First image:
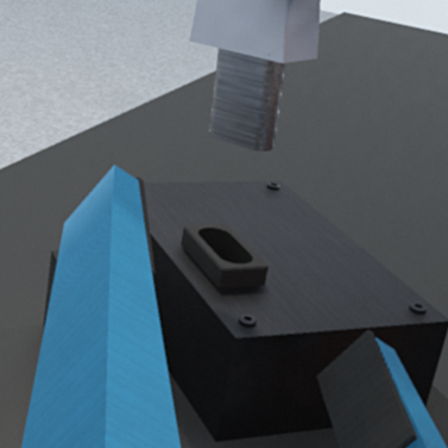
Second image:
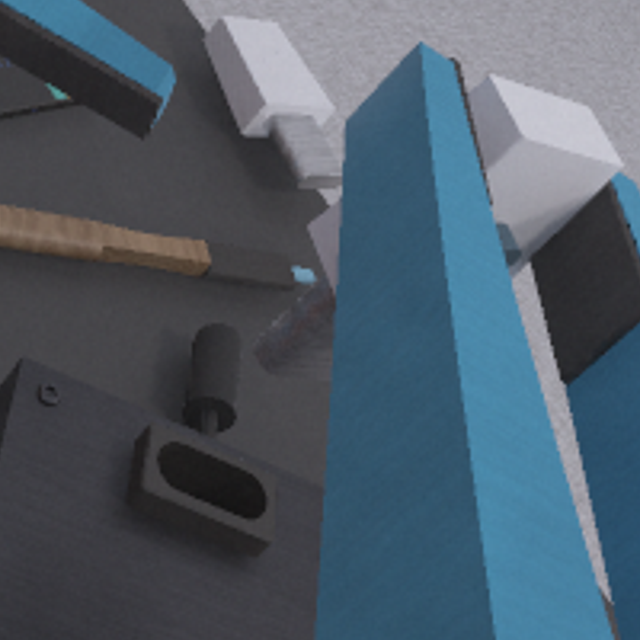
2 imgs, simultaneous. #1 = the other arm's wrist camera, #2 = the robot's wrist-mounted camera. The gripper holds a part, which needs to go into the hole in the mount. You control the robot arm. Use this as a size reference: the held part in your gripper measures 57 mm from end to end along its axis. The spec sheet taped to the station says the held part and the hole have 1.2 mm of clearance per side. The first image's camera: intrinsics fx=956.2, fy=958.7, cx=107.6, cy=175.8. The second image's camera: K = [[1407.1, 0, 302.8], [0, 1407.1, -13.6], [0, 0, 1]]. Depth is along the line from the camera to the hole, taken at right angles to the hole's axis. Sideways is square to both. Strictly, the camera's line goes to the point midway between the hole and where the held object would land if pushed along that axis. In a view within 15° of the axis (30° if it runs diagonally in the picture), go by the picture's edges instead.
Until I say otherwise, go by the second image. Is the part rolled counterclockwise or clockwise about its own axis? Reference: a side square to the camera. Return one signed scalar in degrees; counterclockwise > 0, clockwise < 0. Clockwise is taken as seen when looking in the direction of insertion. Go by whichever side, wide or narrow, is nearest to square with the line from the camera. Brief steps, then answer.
Across its tip, its midline runs from (290, 342) to (303, 378)
Square to the camera, that would run from (283, 344) to (310, 376)
So it's rolled about 33° clockwise
So: -33
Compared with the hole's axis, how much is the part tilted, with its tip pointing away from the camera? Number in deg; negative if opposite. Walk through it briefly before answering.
If it were straight, the part would be seen about 51° from end-on
It's seen about 54° from end-on
Its rear end leans 54 - 51 = 3° away from the camera, so its tip points towards the camera
So: -3
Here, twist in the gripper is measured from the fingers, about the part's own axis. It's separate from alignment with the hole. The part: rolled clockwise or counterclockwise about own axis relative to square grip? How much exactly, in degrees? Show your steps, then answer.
Across its tip, its midline runs from (290, 342) to (303, 378)
Square in the fingers, that would run from (297, 345) to (296, 376)
So it's rolled about 25° counterclockwise
So: 25 degrees counterclockwise
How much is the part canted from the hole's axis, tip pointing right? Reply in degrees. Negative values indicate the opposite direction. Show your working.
Tip at (297, 360)
50 mm back along its center line: (522, 153)
If it were straight, that would be at (501, 145)
The difference has a component of 21.0 px right
At about 7.61 px/mm, that's 21.0 / 7.61 = 2.8 mm
Its rear end leans asin(2.8 / 50) = 3° that way, so its tip points left
So: -3
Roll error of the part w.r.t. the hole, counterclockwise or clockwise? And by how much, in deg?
24 degrees counterclockwise
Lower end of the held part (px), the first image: (240, 141)
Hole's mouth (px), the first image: (224, 245)
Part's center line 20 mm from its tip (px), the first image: (251, 57)
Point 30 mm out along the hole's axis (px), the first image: (245, 131)
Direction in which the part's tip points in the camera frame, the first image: [-0.07, 0.95, 0.31]
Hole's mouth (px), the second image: (212, 480)
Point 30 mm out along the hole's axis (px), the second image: (317, 372)
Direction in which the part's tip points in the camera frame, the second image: [-0.61, 0.67, 0.43]
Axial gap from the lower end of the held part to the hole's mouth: 28.5 mm
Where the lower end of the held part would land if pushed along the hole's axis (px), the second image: (199, 462)
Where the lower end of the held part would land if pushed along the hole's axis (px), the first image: (221, 250)
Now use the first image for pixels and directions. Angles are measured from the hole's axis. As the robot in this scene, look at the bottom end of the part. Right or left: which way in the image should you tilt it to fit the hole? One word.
left
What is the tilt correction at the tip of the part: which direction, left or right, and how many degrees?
Left, 3°
